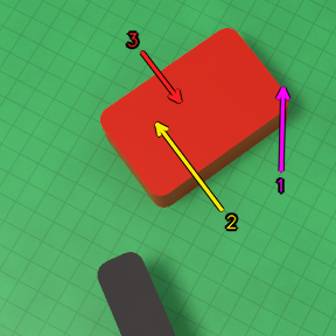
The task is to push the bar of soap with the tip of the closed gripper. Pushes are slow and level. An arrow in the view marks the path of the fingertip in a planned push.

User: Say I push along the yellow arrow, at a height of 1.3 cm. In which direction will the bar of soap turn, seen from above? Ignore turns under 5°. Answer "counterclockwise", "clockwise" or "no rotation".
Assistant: clockwise
